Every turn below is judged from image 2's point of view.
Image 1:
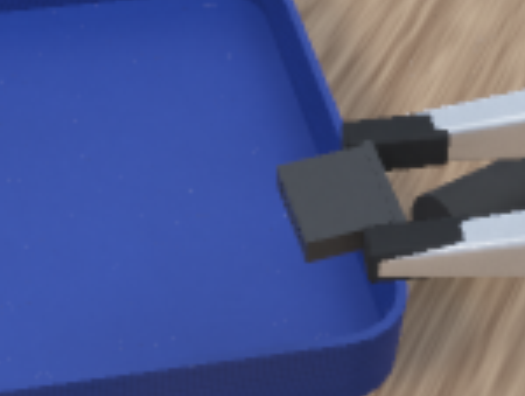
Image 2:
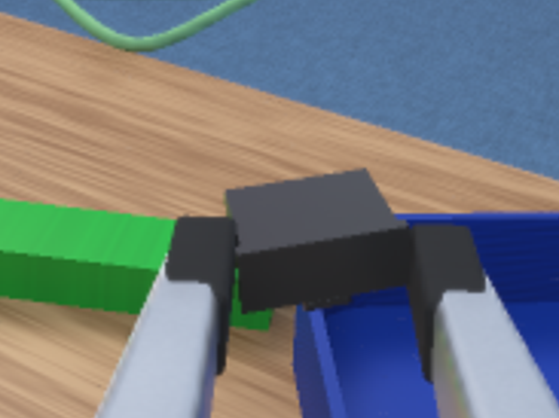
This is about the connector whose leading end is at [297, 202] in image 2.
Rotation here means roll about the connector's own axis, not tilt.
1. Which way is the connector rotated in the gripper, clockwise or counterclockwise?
counterclockwise
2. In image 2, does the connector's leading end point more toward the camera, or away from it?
away
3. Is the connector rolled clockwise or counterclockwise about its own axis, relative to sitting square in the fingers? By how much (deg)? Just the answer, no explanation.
7° counterclockwise
